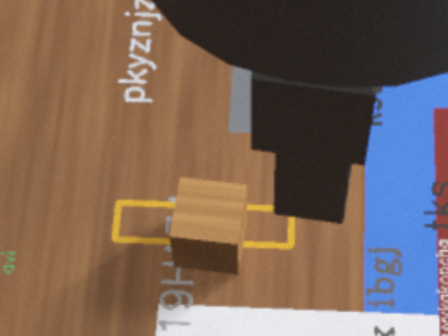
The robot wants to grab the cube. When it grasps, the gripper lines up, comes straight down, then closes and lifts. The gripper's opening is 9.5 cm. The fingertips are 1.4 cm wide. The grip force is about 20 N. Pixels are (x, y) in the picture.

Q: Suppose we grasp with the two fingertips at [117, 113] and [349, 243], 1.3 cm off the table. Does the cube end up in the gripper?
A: No
